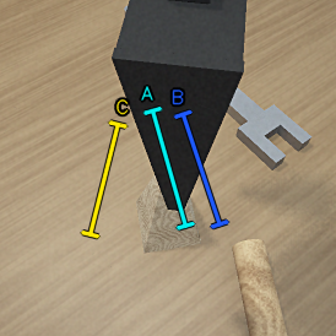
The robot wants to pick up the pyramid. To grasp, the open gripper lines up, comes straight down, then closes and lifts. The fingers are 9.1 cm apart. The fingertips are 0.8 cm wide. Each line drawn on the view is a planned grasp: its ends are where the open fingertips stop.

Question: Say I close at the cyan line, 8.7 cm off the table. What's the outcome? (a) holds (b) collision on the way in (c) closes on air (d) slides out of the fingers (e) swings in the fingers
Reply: a
